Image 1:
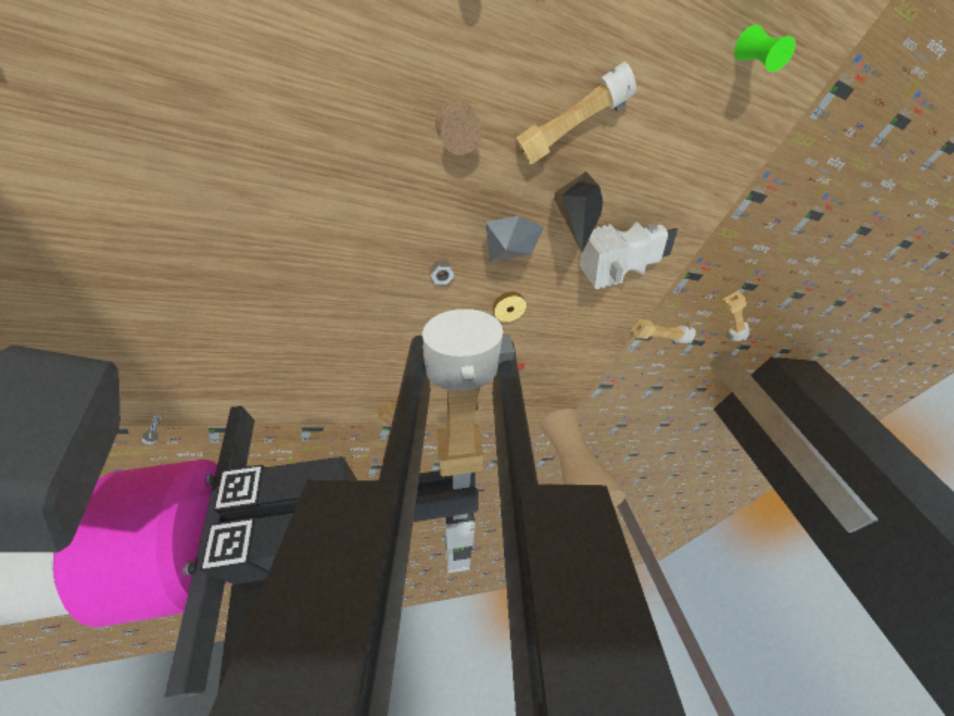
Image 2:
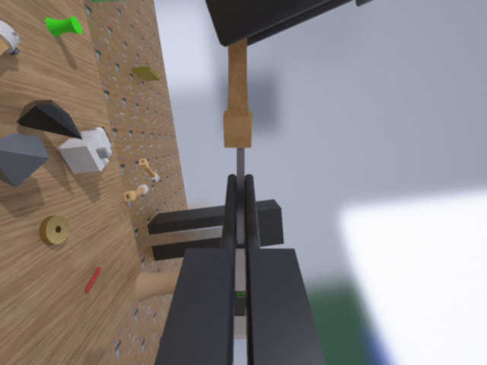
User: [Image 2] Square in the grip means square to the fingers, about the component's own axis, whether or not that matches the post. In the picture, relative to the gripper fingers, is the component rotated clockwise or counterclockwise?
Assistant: It's rotated counterclockwise.

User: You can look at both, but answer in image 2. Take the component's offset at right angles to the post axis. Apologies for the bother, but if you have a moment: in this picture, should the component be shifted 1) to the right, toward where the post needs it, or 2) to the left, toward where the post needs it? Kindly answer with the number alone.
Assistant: 1

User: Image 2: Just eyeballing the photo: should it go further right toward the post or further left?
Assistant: It should go further right.
